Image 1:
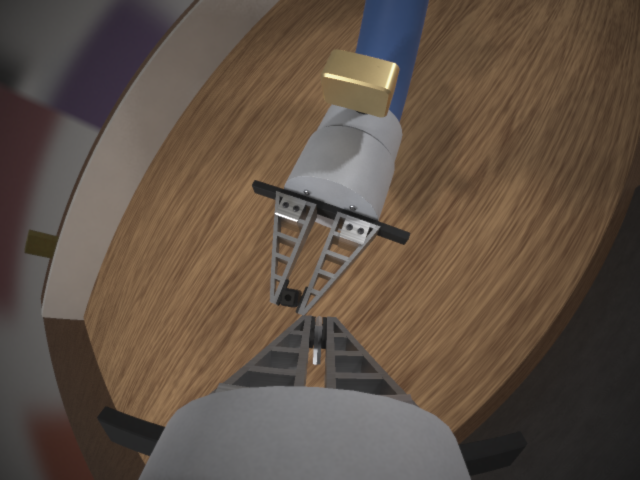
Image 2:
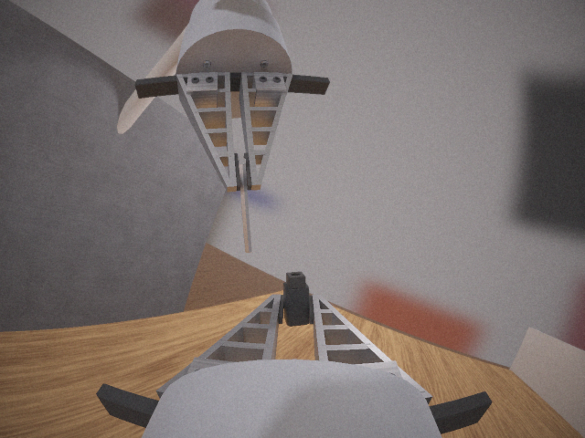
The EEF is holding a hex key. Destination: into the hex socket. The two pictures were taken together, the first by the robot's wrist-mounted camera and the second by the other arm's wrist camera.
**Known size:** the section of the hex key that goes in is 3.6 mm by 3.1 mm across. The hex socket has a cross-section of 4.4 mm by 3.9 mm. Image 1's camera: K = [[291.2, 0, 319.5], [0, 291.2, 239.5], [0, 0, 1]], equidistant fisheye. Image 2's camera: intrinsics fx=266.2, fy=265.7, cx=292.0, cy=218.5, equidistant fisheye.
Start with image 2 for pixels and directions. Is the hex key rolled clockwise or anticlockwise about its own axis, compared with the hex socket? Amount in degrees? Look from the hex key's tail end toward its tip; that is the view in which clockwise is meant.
Unclear from this view: somewhere between 17° clockwise and 23° anticlockwise. A closer look or another angle would help.
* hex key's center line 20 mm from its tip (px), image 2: [245, 210]
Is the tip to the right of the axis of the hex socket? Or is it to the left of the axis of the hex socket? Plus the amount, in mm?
21.5 mm left
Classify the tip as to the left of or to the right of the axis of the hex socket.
left
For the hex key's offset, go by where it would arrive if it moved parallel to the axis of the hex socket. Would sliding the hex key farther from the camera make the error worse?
Yes
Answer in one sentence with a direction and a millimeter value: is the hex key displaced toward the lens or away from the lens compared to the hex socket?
It is displaced 6.5 mm away from the lens.
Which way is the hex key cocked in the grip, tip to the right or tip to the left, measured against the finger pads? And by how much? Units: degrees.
0°
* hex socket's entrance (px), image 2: [295, 274]
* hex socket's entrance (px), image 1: [288, 297]
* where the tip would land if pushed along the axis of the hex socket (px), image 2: [249, 272]
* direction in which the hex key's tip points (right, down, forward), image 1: [0.00, 0.16, 0.99]
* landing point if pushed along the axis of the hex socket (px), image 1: [319, 317]
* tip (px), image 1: [319, 318]
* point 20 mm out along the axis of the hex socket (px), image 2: [294, 231]
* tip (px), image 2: [248, 252]
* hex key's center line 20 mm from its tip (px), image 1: [318, 323]
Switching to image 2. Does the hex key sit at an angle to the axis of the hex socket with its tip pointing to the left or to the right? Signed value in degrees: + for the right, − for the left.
2
